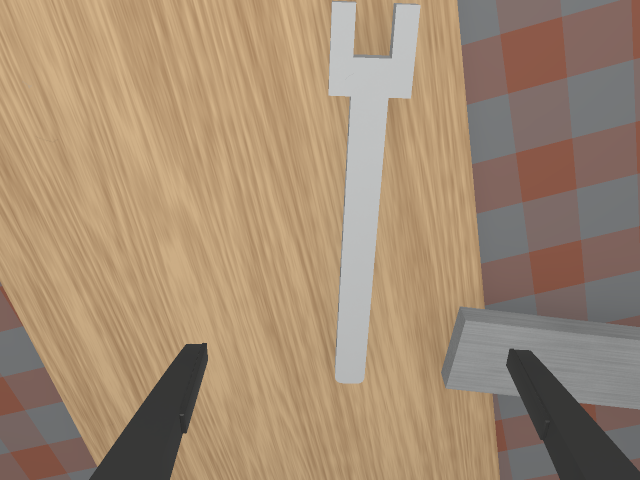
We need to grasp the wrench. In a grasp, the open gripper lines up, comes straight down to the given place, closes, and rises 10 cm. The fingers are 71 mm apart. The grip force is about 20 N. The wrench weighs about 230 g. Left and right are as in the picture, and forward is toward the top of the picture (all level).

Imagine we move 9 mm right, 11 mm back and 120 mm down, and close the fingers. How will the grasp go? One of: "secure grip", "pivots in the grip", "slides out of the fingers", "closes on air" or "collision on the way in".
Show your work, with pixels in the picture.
Open fingertips: (282, 203) and (444, 206)
Their height above the table: 13 mm
Way in: clear.
Between the pads: nothing. They close 4 mm short of it.
Answer: closes on air

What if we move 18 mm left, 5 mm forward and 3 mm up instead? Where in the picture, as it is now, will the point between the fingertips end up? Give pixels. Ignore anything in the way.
(278, 344)

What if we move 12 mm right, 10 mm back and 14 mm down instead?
(399, 351)

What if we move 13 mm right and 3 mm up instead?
(413, 362)

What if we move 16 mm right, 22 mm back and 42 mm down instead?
(398, 328)

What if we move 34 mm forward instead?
(362, 221)

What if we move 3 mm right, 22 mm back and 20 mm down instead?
(362, 373)

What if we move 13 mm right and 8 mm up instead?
(419, 375)

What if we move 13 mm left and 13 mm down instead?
(304, 321)
